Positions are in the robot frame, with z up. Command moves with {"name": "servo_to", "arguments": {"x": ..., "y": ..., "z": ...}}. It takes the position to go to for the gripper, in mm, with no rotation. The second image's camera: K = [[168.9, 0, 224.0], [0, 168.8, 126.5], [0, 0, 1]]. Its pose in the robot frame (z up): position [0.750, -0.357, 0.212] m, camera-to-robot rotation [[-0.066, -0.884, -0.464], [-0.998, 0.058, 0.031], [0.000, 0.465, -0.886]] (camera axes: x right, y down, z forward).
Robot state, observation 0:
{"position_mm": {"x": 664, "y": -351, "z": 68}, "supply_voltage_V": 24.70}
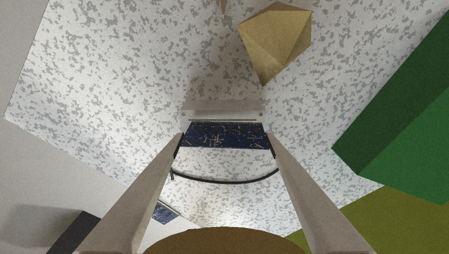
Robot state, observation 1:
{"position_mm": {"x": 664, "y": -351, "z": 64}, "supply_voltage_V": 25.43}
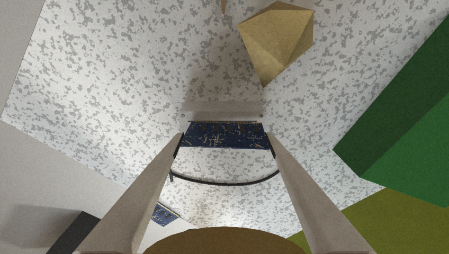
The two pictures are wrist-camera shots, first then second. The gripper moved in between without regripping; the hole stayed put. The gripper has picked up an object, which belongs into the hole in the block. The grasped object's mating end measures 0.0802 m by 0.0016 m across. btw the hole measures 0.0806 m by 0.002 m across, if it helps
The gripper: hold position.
{"name": "servo_to", "arguments": {"x": 664, "y": -351, "z": 64}}

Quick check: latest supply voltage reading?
25.43 V
